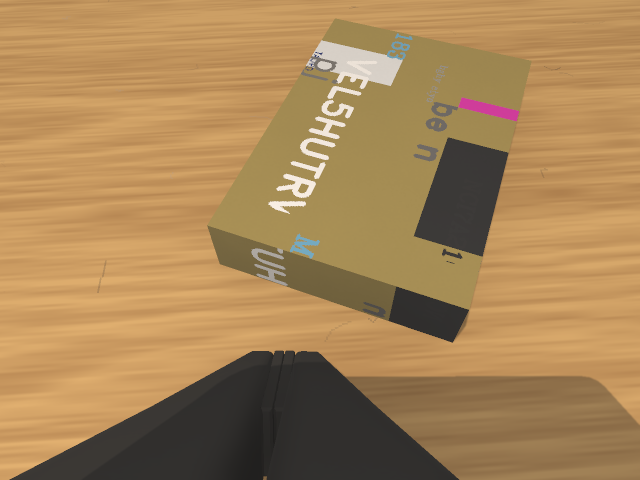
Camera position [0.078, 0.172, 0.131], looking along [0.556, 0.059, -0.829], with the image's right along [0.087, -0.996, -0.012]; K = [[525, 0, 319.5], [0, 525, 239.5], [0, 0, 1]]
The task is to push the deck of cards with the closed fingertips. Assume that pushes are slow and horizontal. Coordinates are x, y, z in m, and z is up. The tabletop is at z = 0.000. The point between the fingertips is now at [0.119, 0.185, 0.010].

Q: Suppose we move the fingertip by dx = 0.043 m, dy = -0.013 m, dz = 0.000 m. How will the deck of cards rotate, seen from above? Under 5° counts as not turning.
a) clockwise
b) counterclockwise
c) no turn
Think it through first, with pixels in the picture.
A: The push goes from [285, 378] to [350, 230].
In the picture, it goes mostly up.
The center of mass is at [385, 156].
The push's line passes through the center of mass.
Pushing up, through the center of mass, slides it with almost no turn.
Answer: c
